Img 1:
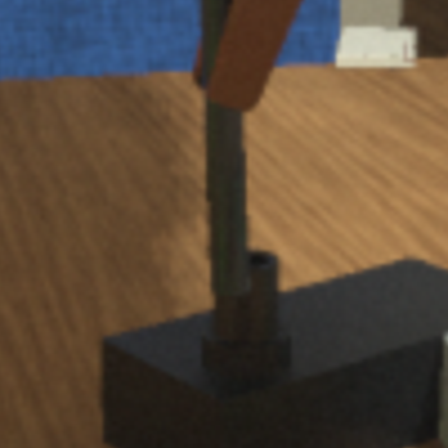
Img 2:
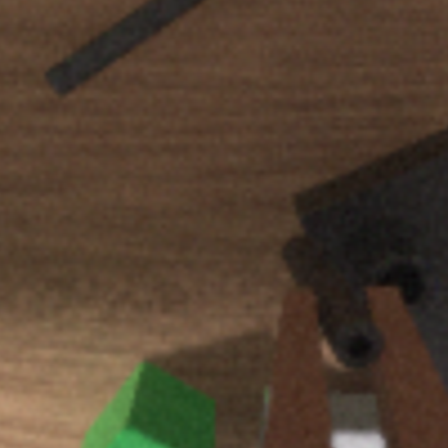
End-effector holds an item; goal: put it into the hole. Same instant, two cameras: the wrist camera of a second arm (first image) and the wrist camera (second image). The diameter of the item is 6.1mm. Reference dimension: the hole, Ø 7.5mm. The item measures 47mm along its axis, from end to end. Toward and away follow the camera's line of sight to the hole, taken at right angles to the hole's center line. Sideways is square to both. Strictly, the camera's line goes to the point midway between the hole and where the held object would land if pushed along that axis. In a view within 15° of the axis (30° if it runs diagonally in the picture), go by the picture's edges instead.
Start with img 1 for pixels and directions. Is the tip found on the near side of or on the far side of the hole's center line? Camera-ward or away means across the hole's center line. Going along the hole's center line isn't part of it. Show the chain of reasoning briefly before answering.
Img 1: tip at [230, 291], hole at [246, 258]
Img 2: tip at [301, 252], hole at [403, 287]
Let g be the gap along the axis, d the offset away from img 1's camera, and s the offset to the right in img 1
s ≈ -2.6 mm
In img 1 it looks -5.1 mm out along the axis: 0.95 g + 0.32 d = -5.1
In img 2 it looks -11.4 mm across the axis (right is positive): 0.75 d - 0.66 s = -11.4
Solving: g = 0.5 mm, d = -17.5 mm
Final answer: Near side

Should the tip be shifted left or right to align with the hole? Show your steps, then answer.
Tip at [230, 291], hole at [246, 258]
Gap along the axis ≈ 0.4 mm
Pushed straight in, it lands at [230, 293]
Its miss has a component of 16.2 px left
Scale that way ≈ 6.28 px/mm
Offset = 16.2 / 6.28 = 2.6 mm
Final answer: Right

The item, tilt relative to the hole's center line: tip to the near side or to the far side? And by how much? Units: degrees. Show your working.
If it were straight, the item would be seen about 70° from end-on
It's seen about 75° from end-on
Its tail end leans 75 - 70 = 5° to the far side, so its tip points to the near side
Final answer: Near side, 5°
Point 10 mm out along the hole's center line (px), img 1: [247, 200]
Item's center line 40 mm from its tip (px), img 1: [220, 34]
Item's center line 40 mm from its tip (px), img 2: [348, 329]
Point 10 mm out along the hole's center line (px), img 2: [413, 305]
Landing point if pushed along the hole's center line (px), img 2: [301, 251]
